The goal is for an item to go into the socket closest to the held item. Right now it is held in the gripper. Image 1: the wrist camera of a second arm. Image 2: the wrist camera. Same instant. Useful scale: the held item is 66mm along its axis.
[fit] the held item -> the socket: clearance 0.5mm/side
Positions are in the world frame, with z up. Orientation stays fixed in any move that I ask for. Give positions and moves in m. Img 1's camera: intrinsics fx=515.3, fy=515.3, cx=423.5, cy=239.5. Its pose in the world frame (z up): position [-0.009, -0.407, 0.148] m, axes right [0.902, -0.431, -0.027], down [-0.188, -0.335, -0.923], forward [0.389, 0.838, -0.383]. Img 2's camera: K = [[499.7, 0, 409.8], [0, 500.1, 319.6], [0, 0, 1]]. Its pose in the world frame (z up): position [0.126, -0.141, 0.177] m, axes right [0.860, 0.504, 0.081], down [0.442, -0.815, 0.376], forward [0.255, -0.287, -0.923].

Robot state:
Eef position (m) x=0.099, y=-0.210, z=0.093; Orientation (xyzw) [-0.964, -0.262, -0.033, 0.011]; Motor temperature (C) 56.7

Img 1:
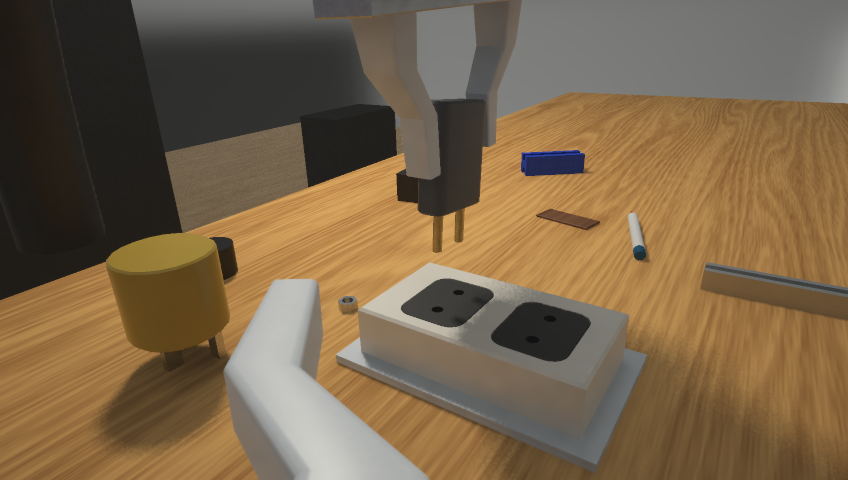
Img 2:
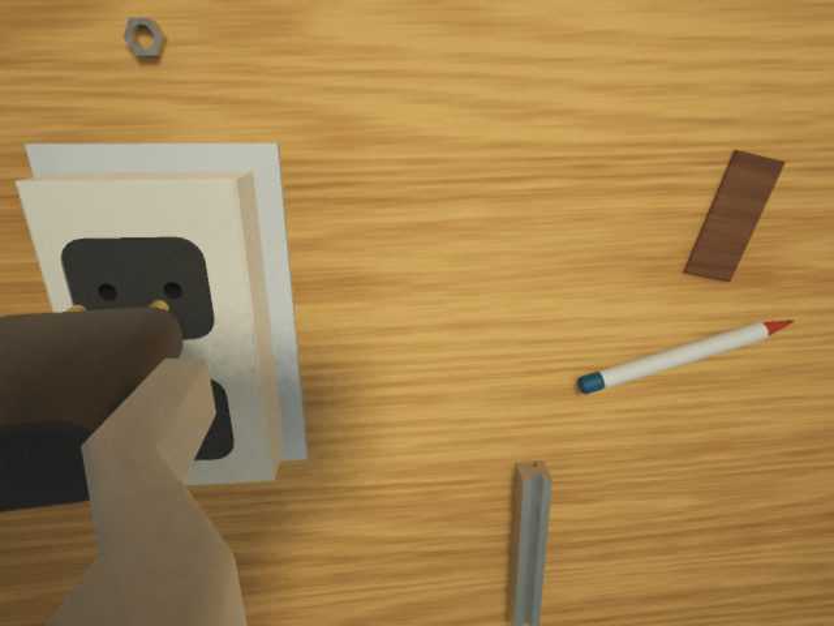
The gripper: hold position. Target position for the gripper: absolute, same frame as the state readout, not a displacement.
x=0.099, y=-0.210, z=0.093
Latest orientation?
[-0.964, -0.262, -0.033, 0.011]
